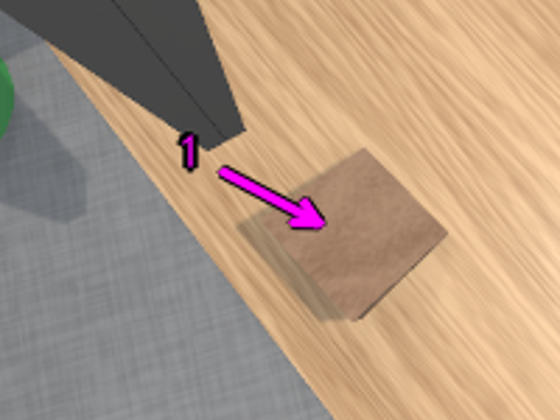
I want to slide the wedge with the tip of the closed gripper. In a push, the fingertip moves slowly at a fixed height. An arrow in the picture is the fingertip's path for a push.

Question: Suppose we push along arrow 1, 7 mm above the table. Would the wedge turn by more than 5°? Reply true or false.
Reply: false

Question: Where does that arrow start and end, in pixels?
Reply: From (223, 171) to (318, 222)
